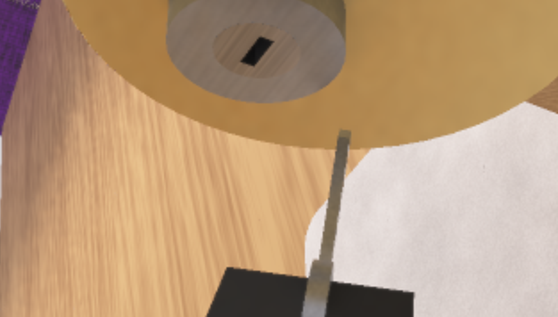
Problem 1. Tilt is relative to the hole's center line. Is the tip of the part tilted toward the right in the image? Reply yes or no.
yes
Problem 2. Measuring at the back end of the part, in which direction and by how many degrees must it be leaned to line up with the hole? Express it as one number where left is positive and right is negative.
-8°
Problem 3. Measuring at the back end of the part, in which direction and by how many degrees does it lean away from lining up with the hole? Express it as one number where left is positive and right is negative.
+8°
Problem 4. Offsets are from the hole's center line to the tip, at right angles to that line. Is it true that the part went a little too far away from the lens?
Yes
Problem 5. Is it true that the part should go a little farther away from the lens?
No
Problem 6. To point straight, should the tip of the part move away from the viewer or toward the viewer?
toward
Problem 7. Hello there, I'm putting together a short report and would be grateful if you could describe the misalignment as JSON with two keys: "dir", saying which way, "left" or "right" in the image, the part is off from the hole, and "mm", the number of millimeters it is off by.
{"dir": "right", "mm": 13.2}
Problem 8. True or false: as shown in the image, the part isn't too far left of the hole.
True
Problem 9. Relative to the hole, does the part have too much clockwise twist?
No.
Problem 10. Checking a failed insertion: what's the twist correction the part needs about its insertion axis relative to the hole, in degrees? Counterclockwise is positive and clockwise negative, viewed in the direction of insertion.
-27°
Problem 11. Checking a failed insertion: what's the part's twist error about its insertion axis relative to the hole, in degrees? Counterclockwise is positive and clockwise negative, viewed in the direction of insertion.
27°
